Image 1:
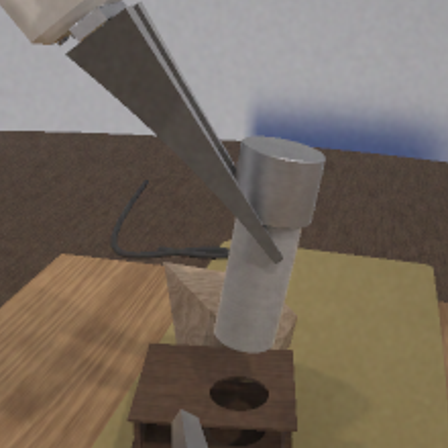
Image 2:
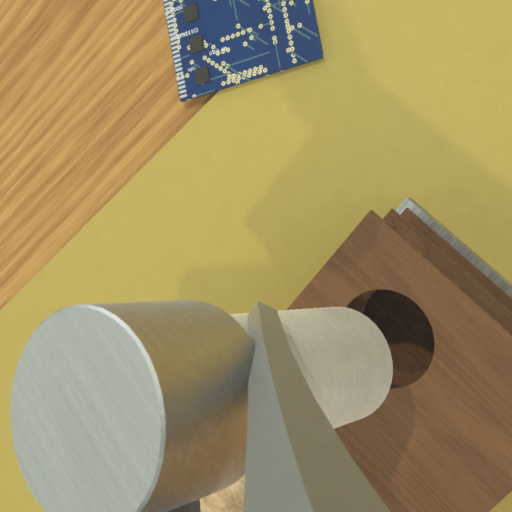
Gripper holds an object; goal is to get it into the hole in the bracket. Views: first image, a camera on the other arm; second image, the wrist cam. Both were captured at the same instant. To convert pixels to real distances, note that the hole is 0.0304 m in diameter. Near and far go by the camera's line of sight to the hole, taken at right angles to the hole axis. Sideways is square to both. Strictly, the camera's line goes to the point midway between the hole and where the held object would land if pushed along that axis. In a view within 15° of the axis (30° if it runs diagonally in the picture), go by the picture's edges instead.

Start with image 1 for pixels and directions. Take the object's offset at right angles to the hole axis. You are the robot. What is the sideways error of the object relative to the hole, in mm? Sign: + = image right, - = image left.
+1.0 mm
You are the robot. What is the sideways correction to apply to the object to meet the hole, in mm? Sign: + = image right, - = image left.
-1.0 mm
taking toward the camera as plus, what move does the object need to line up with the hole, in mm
+2.1 mm
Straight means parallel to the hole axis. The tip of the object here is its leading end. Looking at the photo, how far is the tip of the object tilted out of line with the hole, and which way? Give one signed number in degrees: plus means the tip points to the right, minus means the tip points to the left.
-9°
